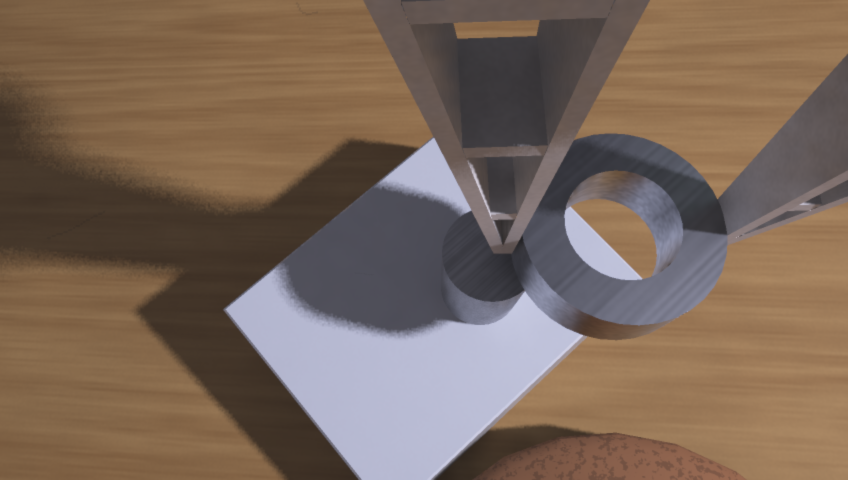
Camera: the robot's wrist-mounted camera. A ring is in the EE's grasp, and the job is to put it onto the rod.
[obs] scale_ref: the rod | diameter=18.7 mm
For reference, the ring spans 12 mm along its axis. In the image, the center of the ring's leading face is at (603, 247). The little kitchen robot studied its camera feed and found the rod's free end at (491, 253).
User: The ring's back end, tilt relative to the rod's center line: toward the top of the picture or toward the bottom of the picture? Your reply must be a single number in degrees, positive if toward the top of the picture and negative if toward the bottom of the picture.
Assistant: 5.5

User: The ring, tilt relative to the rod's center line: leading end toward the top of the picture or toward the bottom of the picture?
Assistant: down

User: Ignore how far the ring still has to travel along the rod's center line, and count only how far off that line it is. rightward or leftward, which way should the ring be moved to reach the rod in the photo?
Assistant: leftward

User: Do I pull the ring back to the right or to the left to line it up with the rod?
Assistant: left
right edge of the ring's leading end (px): (695, 248)
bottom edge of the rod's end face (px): (492, 301)
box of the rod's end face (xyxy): [442, 206, 539, 301]
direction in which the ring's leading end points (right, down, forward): [-0.02, 0.36, 0.93]
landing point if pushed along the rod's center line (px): (597, 253)
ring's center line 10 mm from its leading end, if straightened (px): (618, 232)
